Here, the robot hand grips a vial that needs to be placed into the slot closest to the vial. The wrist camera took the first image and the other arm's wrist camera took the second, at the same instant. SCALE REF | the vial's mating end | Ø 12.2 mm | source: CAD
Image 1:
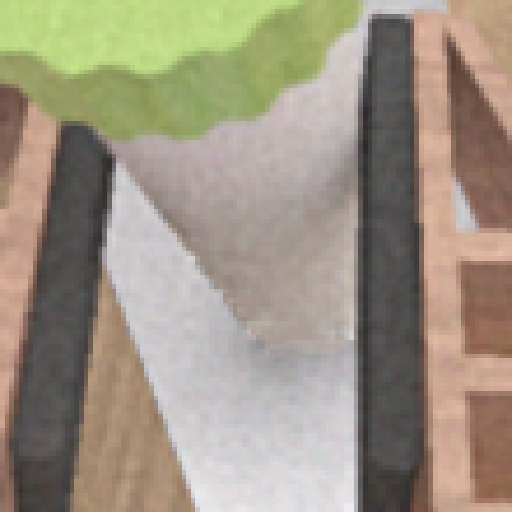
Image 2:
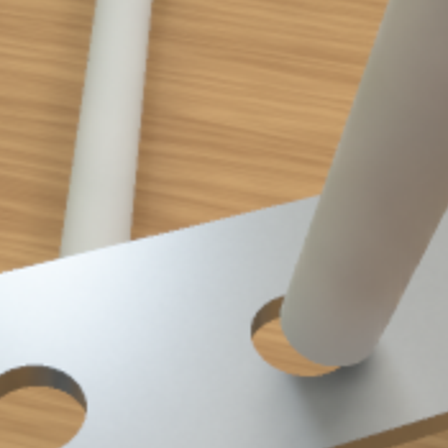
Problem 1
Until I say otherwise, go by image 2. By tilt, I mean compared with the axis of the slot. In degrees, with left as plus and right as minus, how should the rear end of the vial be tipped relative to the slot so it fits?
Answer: +7°

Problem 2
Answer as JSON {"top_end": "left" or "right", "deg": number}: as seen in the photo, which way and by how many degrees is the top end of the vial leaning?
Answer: {"top_end": "right", "deg": 7}

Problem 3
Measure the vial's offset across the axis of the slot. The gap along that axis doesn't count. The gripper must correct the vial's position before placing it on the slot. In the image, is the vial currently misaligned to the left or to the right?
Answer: To the right

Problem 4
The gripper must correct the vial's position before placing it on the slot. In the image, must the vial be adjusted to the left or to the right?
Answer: To the left

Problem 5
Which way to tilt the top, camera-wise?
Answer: Away from the camera.

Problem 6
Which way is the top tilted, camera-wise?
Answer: Toward the camera.

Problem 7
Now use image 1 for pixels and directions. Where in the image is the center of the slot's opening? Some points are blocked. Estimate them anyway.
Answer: (307, 256)

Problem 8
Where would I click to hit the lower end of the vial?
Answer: (306, 285)

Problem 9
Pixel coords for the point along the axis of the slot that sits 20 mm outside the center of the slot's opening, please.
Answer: (320, 188)

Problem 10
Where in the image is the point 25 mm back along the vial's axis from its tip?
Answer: (289, 241)

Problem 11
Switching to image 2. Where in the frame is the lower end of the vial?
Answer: (328, 327)

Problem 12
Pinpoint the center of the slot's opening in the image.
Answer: (303, 333)

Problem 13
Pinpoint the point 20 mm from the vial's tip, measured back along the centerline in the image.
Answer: (373, 223)

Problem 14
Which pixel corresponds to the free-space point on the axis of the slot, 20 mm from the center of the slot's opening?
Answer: (321, 215)

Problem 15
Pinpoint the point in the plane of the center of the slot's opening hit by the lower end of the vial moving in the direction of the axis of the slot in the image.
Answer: (326, 336)

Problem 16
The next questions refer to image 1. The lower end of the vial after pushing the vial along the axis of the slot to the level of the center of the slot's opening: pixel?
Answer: (305, 290)
